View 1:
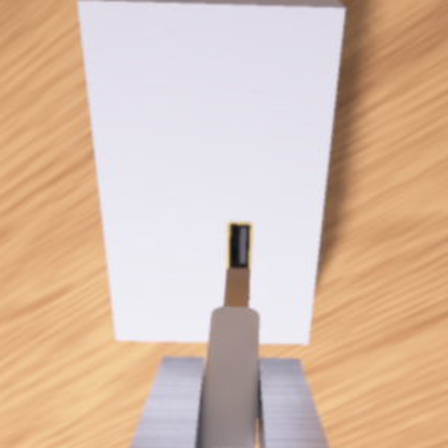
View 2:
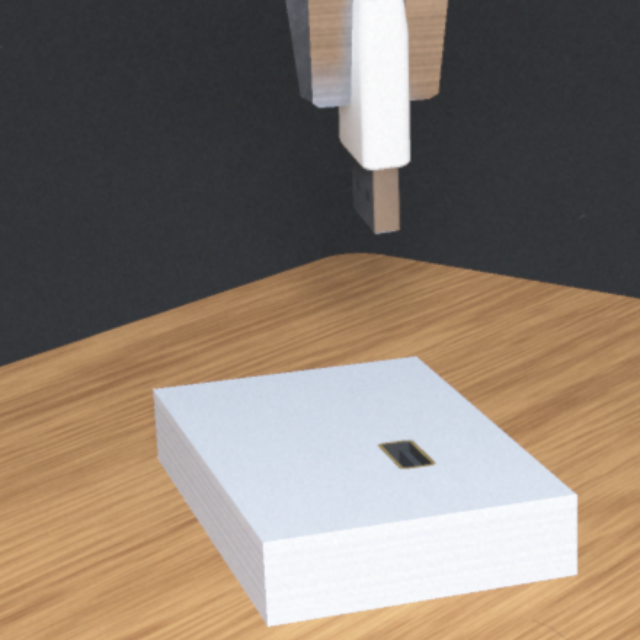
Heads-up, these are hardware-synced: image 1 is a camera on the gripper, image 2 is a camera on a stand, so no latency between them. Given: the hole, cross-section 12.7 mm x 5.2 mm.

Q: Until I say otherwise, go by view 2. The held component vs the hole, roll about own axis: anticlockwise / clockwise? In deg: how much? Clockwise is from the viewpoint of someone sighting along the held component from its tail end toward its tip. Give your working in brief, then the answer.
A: Across its tip, its midline runs from (363, 221) to (388, 217)
Matched to the hole, that would run from (363, 221) to (388, 217)
So it's rolled about 0°
=> 0 degrees
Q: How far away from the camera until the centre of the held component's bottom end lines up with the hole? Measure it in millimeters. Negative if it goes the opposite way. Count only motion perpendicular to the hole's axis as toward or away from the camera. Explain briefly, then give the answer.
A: View 2: tip at (376, 219), hole at (406, 454)
View 1: tip at (238, 292), hole at (239, 247)
Let g be the gap along the axis, d the offset away from view 2's camera, and s the offset to the right in view 2
s ≈ -3.8 mm
In view 2 it looks 40.0 mm out along the axis: 0.94 g + 0.34 d = 40.0
In view 1 it looks 8.4 mm out along the axis: 0.46 g - 0.84 d + 0.29 s = 8.4
Solving: g = 38.9 mm, d = 10.0 mm
=> -10.0
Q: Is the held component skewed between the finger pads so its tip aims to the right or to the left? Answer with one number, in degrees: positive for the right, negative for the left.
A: 2
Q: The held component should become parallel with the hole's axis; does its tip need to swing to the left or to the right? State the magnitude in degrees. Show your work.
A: Tip at (376, 219)
30 mm back along its center line: (372, 48)
If it were straight, that would be at (369, 41)
The difference has a component of 2.4 px to the right
At about 6.13 px/mm, that's 2.4 / 6.13 = 0.4 mm
Its tail end leans asin(0.4 / 30) = 1° that way, so its tip points to the left
=> Right, 1 degree
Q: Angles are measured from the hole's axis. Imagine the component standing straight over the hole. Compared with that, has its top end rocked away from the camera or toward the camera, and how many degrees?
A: Toward the camera, 10 degrees.
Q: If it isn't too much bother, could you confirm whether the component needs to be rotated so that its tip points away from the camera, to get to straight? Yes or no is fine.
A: No
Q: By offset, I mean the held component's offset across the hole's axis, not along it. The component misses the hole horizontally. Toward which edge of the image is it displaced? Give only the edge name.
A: left
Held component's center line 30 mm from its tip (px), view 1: (229, 420)
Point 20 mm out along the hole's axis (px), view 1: (239, 289)
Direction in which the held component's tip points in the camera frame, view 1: [0.04, -0.73, 0.69]
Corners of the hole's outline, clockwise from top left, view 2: (380, 444), (409, 440), (432, 464), (403, 468)
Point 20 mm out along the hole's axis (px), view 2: (402, 342)
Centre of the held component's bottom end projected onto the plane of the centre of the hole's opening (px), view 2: (384, 435)
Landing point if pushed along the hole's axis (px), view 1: (238, 205)
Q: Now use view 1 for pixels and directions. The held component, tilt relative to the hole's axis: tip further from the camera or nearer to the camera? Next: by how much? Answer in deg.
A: Nearer, 9 degrees
